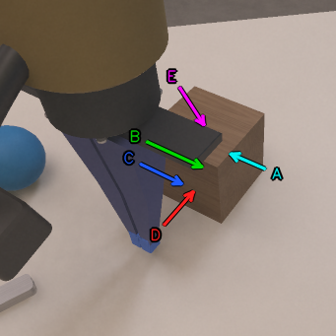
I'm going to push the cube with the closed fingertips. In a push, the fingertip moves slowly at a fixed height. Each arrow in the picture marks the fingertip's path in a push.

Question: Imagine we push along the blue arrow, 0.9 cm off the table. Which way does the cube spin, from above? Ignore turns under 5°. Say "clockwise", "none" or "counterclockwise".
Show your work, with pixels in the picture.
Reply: The push goes from [140, 164] to [181, 183].
In the picture, it goes mostly right.
The center of mass is at [207, 153]. Projected to the push's height, it's at [209, 173].
The push's line passes below the center of mass.
Pushing right, below the center of mass, turns it counterclockwise.
Answer: counterclockwise
